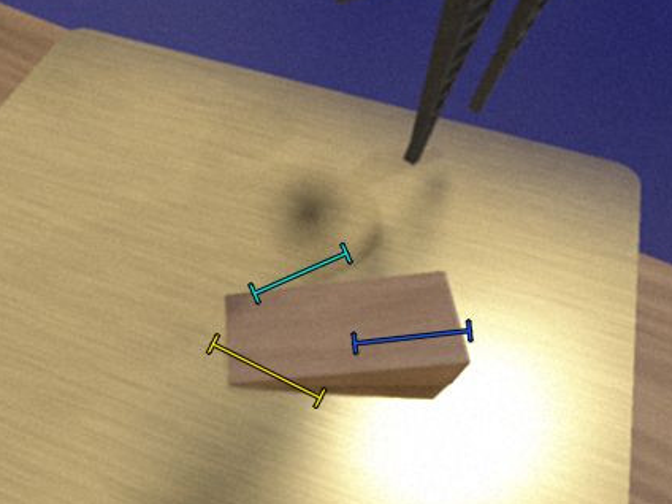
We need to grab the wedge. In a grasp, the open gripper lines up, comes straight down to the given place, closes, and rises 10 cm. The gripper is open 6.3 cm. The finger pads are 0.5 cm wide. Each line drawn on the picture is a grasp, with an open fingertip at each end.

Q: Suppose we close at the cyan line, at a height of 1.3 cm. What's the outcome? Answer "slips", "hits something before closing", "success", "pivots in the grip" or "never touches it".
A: never touches it
